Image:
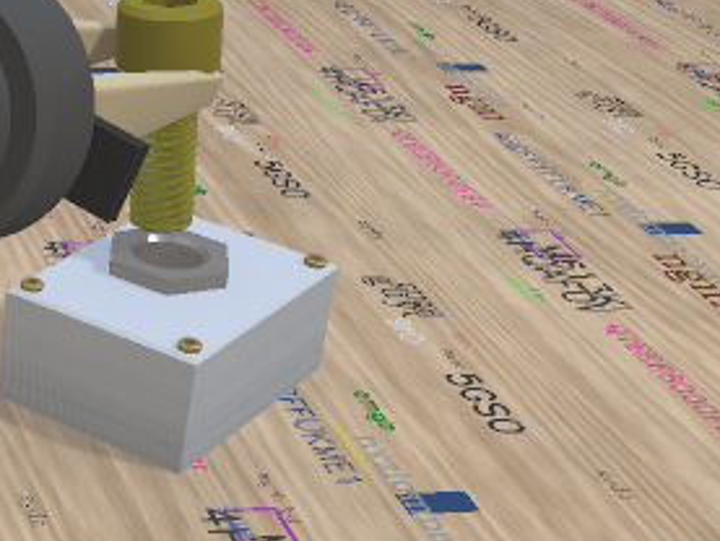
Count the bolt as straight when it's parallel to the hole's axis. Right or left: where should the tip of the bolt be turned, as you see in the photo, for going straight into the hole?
left
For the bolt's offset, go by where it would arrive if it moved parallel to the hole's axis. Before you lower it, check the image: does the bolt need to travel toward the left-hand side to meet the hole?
No
